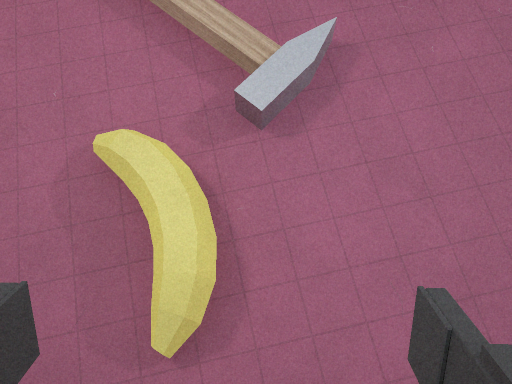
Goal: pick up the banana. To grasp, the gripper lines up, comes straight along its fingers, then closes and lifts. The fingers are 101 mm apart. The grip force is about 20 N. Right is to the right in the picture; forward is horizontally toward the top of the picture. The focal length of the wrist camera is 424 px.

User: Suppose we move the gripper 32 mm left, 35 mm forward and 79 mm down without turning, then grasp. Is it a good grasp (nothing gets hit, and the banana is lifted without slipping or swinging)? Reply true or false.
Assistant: true

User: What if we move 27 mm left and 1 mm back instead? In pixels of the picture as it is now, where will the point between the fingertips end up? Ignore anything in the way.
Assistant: (121, 323)
